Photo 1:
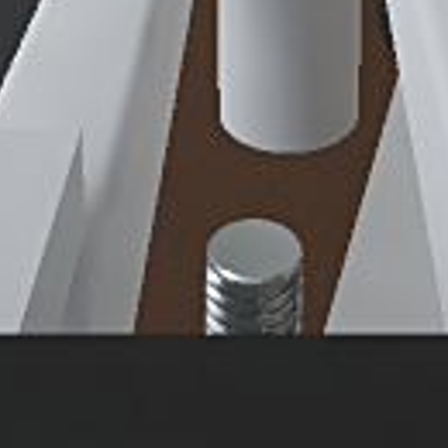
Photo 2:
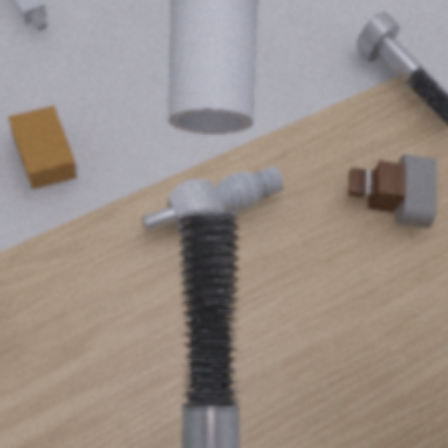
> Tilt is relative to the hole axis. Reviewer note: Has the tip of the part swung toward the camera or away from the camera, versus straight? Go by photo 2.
The tip has swung 2° away from the camera.
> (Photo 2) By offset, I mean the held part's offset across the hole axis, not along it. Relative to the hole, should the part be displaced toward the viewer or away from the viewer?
Away from the viewer
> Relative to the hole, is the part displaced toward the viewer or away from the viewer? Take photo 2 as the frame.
Toward the viewer
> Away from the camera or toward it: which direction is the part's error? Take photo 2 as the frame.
Toward the camera.
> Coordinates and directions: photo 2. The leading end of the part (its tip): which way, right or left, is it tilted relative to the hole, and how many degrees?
Left, 2°
